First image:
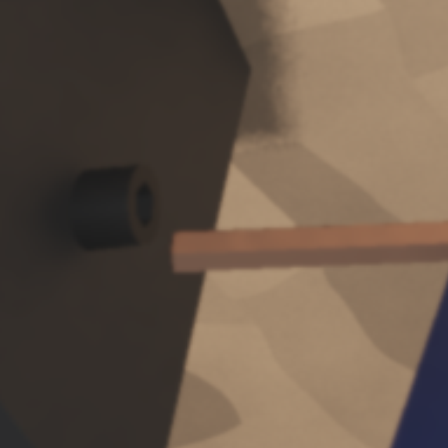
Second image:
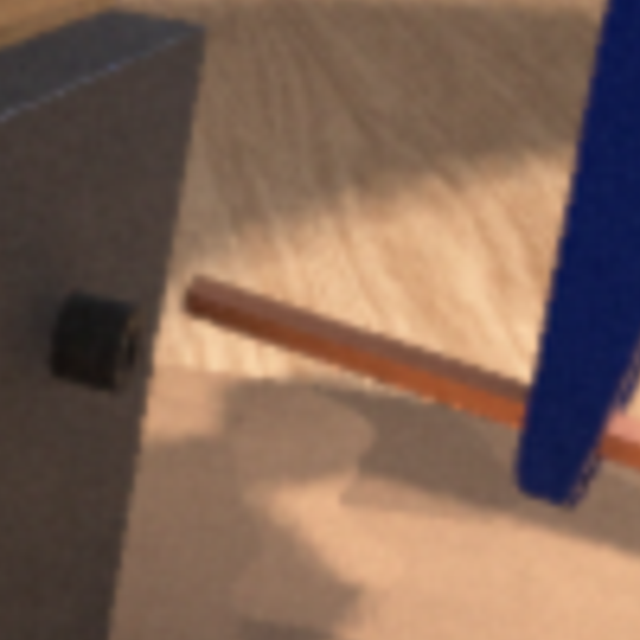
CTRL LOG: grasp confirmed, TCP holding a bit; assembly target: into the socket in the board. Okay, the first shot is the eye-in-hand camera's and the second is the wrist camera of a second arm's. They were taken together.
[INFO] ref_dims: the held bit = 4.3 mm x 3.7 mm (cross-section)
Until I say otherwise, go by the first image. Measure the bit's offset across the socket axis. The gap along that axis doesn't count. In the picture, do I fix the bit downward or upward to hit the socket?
Fix it upward in the picture.
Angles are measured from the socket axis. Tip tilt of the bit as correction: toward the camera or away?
As correction, the tip should be tilted 10.0° away from the camera.
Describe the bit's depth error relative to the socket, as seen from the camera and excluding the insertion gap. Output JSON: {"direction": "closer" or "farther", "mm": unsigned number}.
{"direction": "closer", "mm": 3.6}
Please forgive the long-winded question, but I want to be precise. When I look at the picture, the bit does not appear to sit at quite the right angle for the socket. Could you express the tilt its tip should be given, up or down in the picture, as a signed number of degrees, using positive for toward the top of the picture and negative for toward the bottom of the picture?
-3.2°
